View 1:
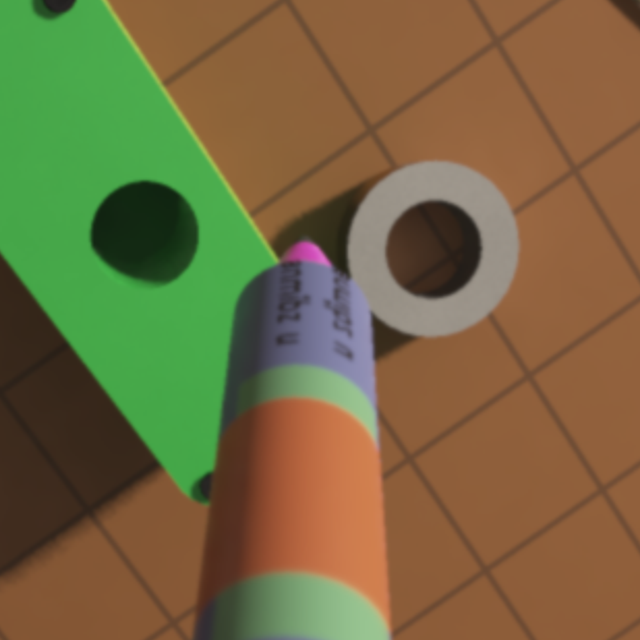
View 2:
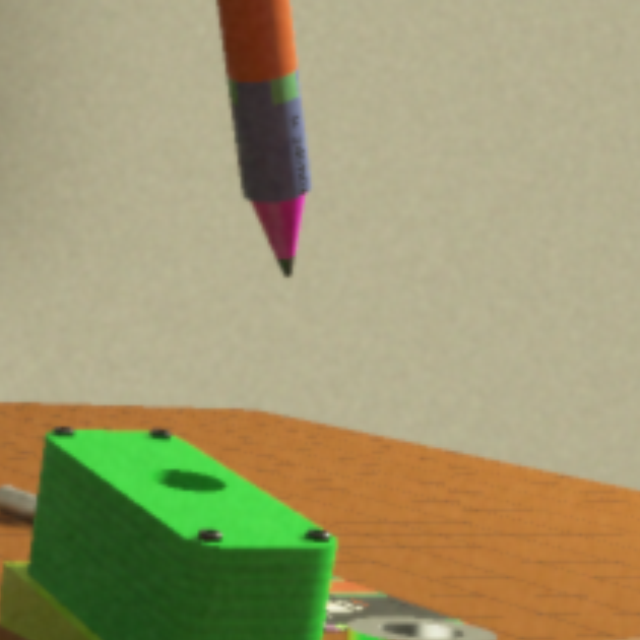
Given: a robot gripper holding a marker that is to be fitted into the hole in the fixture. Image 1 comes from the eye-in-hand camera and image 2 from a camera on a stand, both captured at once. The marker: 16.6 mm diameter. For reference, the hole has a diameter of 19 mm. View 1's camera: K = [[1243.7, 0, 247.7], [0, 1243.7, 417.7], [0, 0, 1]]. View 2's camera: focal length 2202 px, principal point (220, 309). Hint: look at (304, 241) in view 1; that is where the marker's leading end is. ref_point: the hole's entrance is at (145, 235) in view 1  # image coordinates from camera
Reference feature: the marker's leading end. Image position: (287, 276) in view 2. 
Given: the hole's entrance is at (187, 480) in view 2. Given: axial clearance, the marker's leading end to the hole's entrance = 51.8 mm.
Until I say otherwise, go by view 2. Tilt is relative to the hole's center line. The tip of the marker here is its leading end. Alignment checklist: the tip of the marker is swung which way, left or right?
right
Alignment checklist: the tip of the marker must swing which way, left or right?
left
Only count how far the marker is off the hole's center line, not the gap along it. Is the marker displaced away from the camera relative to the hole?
Yes
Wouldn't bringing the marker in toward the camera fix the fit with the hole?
Yes
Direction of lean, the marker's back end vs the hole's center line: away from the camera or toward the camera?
Toward
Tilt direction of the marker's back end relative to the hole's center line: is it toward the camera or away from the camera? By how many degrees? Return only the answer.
14° toward
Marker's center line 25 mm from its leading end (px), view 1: (301, 333)
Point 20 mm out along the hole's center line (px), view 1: (158, 257)
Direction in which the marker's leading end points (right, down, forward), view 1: [0.05, -0.55, 0.83]
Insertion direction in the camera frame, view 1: [-0.19, -0.31, 0.93]
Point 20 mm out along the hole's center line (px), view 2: (199, 400)
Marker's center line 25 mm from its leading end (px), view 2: (275, 179)
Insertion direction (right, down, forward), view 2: [-0.14, 0.98, 0.17]
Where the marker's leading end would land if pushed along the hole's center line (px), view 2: (257, 484)
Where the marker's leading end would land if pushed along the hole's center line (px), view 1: (236, 187)
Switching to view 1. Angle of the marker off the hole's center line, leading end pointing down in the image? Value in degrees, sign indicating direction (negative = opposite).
-15
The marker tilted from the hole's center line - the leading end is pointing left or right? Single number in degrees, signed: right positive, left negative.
13
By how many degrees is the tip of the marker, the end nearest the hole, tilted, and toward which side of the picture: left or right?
13° to the right
